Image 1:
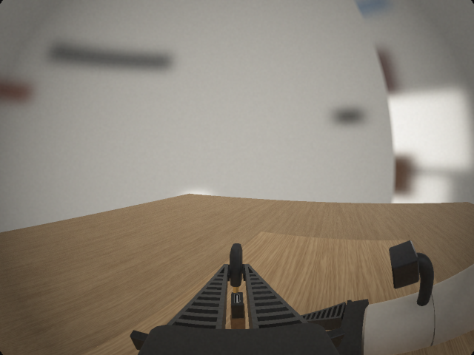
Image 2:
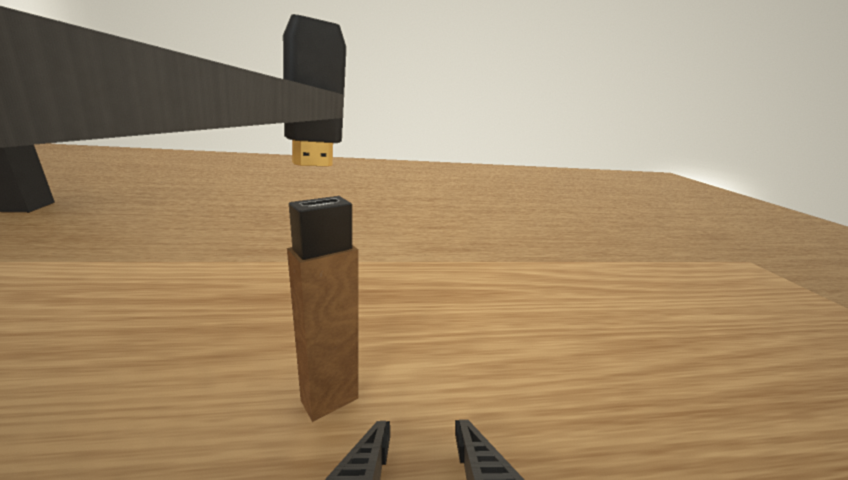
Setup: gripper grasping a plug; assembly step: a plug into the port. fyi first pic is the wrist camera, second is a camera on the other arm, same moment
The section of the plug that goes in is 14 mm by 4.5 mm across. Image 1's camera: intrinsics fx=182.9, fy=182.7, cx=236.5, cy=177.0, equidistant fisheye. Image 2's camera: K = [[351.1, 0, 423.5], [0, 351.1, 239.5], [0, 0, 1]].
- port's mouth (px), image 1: [237, 298]

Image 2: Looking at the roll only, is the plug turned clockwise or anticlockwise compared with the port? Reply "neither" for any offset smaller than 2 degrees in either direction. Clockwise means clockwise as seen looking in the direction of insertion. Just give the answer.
clockwise
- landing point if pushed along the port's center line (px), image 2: [315, 203]

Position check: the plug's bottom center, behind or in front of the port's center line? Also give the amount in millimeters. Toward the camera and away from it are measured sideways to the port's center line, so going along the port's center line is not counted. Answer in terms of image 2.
in front, 0.9 mm
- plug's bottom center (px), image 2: [313, 164]
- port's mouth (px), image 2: [320, 202]
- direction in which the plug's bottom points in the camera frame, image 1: [0.01, 1.00, 0.01]
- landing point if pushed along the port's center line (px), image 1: [237, 299]
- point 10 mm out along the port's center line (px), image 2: [319, 177]
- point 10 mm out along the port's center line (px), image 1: [236, 291]
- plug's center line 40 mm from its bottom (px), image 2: [315, 43]
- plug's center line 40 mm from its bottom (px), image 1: [236, 252]
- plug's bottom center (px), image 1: [236, 289]

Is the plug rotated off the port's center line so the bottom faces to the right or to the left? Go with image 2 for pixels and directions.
left

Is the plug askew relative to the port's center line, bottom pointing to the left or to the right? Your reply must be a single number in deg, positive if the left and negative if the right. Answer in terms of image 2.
3.9

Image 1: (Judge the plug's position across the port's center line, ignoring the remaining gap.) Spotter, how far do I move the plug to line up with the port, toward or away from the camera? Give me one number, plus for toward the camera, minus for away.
-2.3 mm
